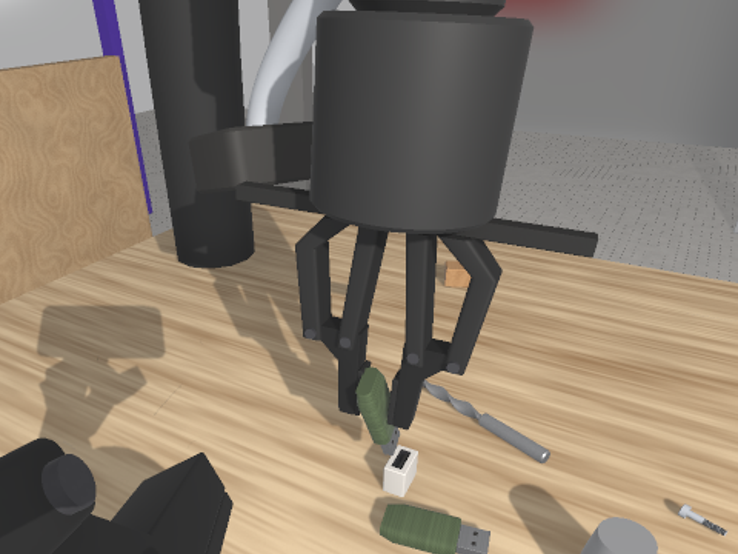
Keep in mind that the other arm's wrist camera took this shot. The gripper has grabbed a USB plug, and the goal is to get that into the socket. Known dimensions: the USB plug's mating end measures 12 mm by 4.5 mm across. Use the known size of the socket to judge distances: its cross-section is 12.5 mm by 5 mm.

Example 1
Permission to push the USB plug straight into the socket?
No. Swing the USB plug's tail end 15 deg to the right and 14 deg away from the viewer, pivoting on its tip. Roll it 5 deg clockwise, as seen from its tail end. Move the USB plug 4 mm to the right. Then slide it straight in.
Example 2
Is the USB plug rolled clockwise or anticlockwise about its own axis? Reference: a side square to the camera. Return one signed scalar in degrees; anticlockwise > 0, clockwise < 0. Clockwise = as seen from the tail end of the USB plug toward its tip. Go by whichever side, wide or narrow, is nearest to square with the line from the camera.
-33
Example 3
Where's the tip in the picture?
[392, 444]
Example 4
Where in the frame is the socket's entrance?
[401, 459]
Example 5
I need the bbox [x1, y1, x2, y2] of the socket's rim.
[390, 449, 411, 469]
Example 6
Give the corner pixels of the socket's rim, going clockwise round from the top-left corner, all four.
[401, 449], [411, 452], [401, 469], [390, 465]
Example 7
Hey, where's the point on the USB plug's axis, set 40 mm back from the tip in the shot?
[369, 385]
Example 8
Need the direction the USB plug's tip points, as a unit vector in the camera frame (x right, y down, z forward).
[0.32, 0.68, 0.66]
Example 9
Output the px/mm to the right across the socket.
2.2
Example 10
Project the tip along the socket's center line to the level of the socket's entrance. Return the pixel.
[391, 458]
